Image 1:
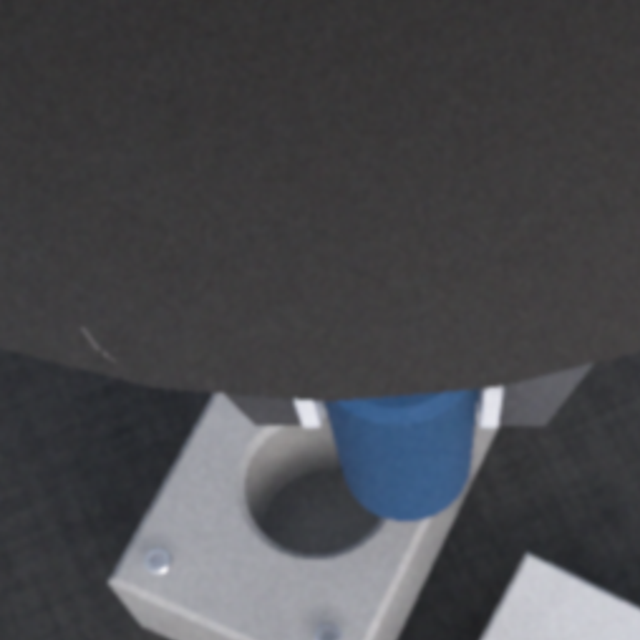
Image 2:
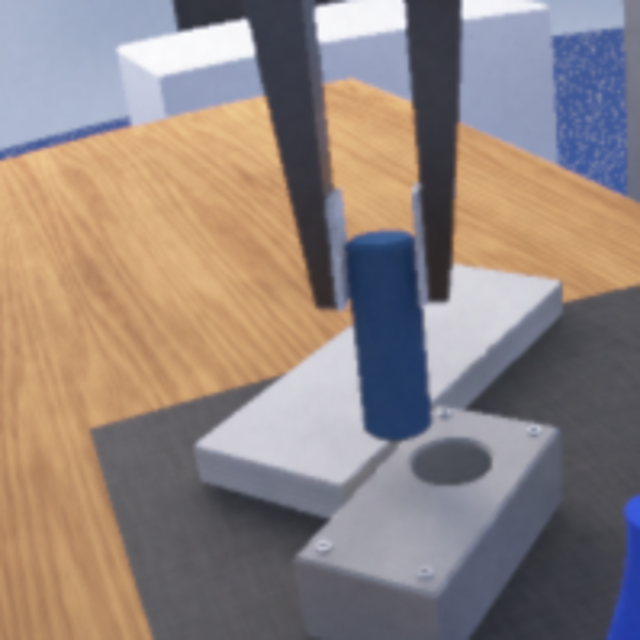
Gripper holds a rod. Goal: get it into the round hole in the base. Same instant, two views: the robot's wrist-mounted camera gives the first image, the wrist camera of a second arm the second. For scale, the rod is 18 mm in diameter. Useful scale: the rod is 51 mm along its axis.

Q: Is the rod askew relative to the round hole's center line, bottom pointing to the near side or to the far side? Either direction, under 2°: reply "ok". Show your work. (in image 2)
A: If it were straight, the rod would be seen about 59° from end-on
It's seen about 67° from end-on
Its rear end leans 67 - 59 = 8° to the far side, so its bottom points to the near side
Final answer: Near side
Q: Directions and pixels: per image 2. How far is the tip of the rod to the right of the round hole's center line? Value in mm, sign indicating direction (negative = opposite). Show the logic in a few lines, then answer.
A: Bottom at (398, 429), round hole at (451, 460)
Gap along the axis ≈ 9.9 mm
Pushed straight in, it lands at (401, 461)
Its miss has a component of 50.1 px left
Scale that way ≈ 3.8 px/mm
Offset = 50.1 / 3.8 = 13.2 mm
Final answer: -13.2
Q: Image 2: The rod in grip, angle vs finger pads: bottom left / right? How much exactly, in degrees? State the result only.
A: 0°
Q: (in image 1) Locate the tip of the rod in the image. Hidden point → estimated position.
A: (406, 461)
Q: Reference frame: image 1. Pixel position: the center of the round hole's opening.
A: (317, 482)
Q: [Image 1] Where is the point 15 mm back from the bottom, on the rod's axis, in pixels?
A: (404, 432)
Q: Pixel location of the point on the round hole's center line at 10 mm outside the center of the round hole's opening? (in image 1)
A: (311, 456)
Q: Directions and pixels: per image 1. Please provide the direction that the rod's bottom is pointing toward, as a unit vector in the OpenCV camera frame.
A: [-0.01, 0.20, 0.98]
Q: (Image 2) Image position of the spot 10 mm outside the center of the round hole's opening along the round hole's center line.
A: (449, 428)
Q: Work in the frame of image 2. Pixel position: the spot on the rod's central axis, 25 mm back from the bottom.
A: (389, 338)
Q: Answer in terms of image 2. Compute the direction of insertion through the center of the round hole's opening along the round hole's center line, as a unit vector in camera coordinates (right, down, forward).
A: [0.11, 0.81, 0.57]
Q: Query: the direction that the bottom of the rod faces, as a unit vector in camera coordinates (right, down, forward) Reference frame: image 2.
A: [0.09, 0.88, 0.46]
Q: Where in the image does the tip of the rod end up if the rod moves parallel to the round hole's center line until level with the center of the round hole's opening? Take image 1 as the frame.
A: (408, 486)
